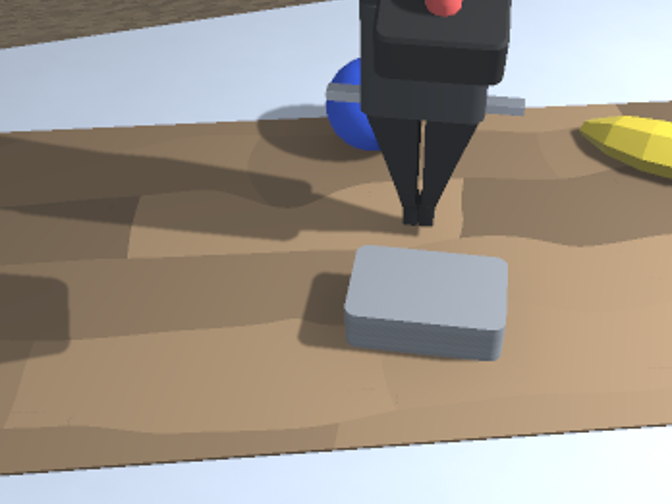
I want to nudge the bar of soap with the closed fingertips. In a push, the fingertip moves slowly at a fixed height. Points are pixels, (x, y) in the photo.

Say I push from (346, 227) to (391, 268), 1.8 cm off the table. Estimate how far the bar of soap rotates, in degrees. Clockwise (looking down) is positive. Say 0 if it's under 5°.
-13
